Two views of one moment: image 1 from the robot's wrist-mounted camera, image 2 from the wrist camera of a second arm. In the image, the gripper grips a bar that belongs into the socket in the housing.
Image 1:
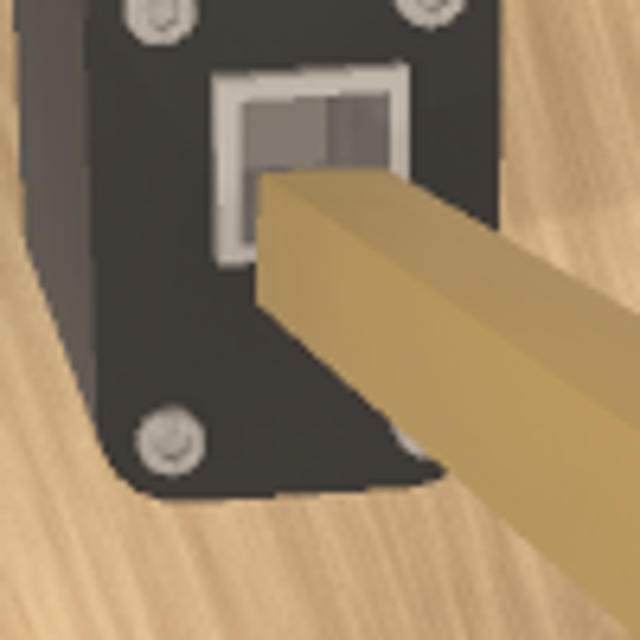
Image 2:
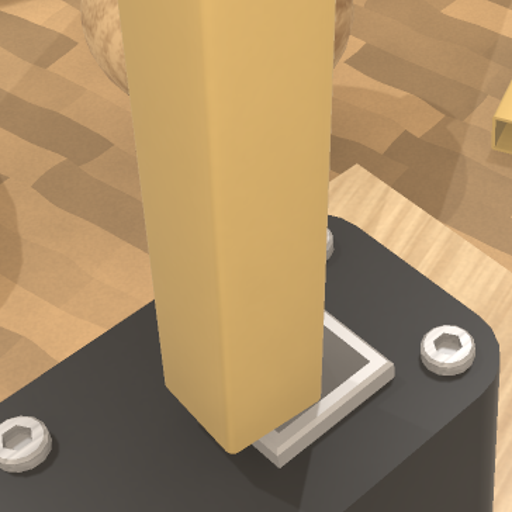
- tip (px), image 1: (324,237)
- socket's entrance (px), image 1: (315,169)
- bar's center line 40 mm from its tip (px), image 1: (551,401)
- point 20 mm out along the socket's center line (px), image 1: (389,252)
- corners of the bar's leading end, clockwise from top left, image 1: (259,172), (393,168), (388,302), (254,306)
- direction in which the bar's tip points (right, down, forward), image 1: [-0.10, -0.19, 0.98]
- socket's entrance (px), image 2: (284,362)
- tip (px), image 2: (243,389)
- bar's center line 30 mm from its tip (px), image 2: (232,136)
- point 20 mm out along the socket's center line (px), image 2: (258,205)
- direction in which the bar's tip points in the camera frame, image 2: [-0.15, 0.61, 0.78]
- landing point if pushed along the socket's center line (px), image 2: (245,396)
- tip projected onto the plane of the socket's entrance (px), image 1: (320,233)
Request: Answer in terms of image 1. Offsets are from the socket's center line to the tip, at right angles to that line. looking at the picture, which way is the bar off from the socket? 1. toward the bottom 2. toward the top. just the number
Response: 1
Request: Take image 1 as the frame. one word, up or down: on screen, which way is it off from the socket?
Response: down
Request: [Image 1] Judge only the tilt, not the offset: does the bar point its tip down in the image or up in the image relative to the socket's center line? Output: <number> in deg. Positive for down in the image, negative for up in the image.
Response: 4
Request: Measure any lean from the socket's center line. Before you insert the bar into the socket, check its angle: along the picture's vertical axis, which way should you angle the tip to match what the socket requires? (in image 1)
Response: Up
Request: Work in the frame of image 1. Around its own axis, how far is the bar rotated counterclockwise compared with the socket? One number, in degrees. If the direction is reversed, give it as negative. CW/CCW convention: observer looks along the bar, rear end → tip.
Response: -3
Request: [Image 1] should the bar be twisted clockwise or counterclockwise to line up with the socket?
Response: counterclockwise
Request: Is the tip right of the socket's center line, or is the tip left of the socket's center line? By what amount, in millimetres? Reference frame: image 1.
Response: right, 0.7 mm
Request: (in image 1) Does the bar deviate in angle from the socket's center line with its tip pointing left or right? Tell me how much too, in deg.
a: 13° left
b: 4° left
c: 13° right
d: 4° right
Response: b
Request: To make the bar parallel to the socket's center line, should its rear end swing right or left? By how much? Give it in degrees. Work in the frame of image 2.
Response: left, 6°
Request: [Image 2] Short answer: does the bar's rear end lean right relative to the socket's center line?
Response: yes
